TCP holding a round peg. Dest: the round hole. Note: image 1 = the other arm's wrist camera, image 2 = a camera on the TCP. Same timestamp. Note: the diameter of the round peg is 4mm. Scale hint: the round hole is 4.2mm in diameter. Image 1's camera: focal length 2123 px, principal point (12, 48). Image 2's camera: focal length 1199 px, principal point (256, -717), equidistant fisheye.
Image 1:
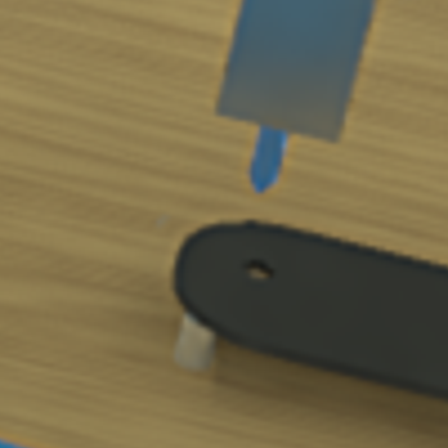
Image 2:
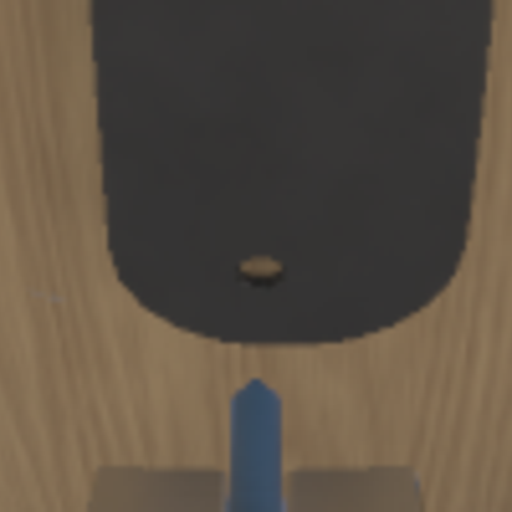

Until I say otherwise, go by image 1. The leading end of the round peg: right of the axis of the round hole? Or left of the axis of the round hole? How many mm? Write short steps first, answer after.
Leading end at (259, 191), round hole at (259, 268)
Gap along the axis ≈ 11.5 mm
Pushed straight in, it lands at (241, 261)
Its miss has a component of 19.1 px left
Scale that way ≈ 7.32 px/mm
Offset = 19.1 / 7.32 = 2.6 mm
Final answer: left, 2.6 mm
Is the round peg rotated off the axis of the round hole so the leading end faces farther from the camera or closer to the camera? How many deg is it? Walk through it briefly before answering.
If it were straight, the round peg would be seen about 61° from end-on
It's seen about 61° from end-on
Its back end leans 61 - 61 = 0°
Final answer: 0°
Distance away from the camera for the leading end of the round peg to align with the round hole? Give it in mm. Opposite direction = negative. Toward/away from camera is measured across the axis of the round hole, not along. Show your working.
Image 1: leading end at (259, 191), round hole at (259, 268)
Image 2: leading end at (255, 381), round hole at (261, 274)
Let g be the gap along the axis, d the offset away from image 1's camera, and s the offset to the right in image 1
s ≈ -2.6 mm
In image 1 it looks 10.1 mm out along the axis: 0.86 g + 0.51 d = 10.1
In image 2 it looks -0.5 mm across the axis (right is positive): -1.0 d + 0.04 s = -0.5
Solving: g = 11.5 mm, d = 0.4 mm
Final answer: -0.4
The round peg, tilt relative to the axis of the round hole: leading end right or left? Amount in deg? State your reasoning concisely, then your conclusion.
Leading end at (259, 191)
10 mm back along its center line: (275, 127)
If it were straight, that would be at (275, 127)
The difference has a component of 0.0 px left
At about 7.55 px/mm, that's 0.0 / 7.55 = 0.0 mm
Its back end leans asin(0.0 / 10) = 0° that way
Final answer: 0°
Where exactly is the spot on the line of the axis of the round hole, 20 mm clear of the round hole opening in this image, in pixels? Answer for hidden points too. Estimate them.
(291, 143)
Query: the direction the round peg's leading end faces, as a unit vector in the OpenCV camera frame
[-0.16, 0.88, 0.44]
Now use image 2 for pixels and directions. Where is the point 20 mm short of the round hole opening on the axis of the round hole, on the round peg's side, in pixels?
(262, 439)
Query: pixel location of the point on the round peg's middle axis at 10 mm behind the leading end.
(255, 468)
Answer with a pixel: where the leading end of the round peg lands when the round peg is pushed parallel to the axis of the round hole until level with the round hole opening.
(255, 291)
